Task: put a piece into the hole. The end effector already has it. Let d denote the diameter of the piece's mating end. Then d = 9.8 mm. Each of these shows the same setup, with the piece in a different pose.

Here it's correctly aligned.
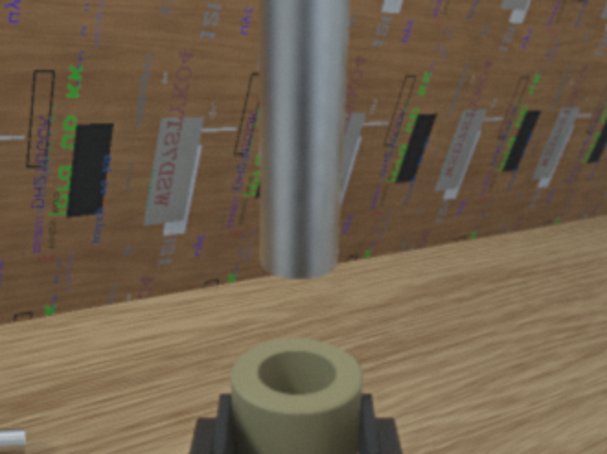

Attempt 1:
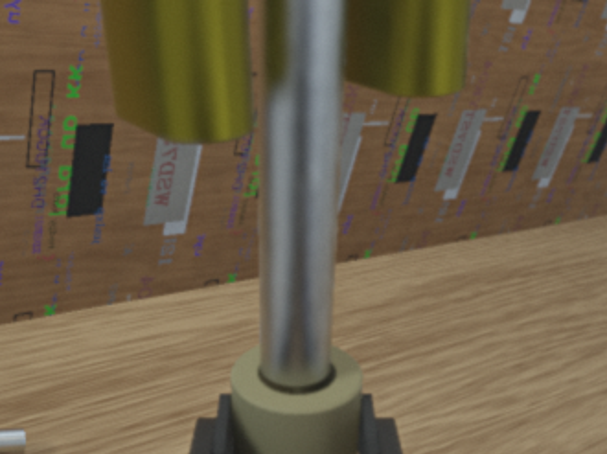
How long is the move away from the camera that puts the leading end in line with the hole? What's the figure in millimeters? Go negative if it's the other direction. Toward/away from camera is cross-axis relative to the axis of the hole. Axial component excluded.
-0.4
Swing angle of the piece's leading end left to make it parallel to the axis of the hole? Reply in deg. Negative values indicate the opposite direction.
-0.1
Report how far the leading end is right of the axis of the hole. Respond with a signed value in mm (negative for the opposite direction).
-0.3
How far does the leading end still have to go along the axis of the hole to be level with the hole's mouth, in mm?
0.8 mm

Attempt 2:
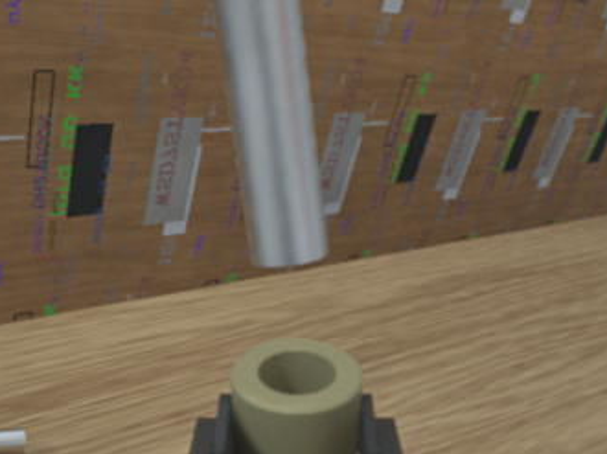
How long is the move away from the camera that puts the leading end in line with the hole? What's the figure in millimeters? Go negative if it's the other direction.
0.8
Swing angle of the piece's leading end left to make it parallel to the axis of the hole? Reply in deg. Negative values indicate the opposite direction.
8.4
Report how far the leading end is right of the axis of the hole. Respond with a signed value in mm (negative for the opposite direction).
-1.1
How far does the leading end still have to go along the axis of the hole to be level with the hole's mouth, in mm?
18.1 mm
